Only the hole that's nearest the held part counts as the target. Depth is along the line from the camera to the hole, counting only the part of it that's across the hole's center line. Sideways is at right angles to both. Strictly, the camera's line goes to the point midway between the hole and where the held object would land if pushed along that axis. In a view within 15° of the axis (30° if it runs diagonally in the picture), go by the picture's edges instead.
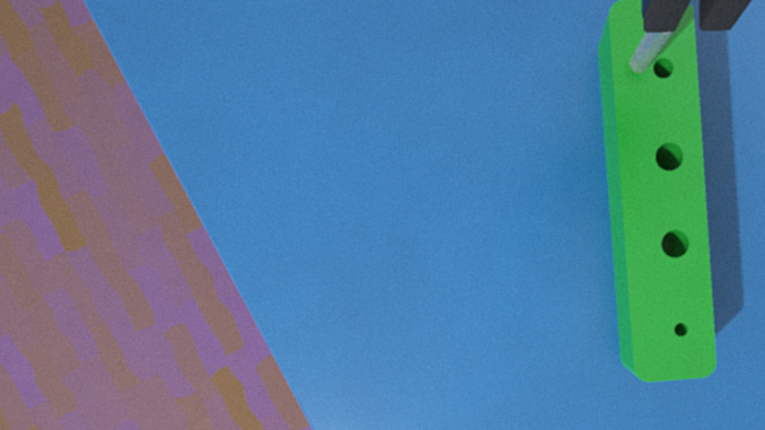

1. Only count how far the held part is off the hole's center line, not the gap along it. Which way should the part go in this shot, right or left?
It should go right.
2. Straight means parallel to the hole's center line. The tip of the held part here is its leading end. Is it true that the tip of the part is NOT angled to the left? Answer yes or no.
no
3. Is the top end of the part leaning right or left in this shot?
Right.
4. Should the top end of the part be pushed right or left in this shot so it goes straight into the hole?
Left.
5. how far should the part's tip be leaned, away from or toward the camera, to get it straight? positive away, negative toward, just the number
-2°
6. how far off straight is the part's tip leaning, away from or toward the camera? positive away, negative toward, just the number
+2°
